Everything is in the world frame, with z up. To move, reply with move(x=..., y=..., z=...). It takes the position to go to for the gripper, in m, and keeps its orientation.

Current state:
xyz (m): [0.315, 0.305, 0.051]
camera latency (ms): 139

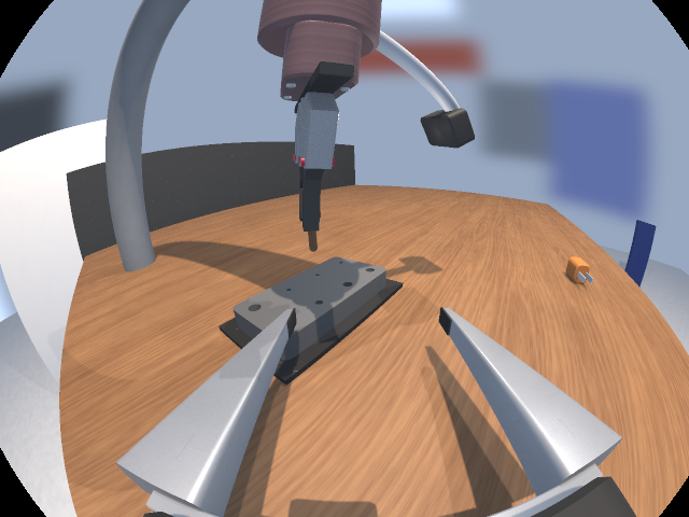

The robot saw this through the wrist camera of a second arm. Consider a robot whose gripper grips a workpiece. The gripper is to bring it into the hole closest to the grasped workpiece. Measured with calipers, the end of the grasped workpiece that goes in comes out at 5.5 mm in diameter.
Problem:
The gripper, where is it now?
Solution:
[0.315, 0.305, 0.051]
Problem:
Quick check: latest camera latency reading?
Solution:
139 ms
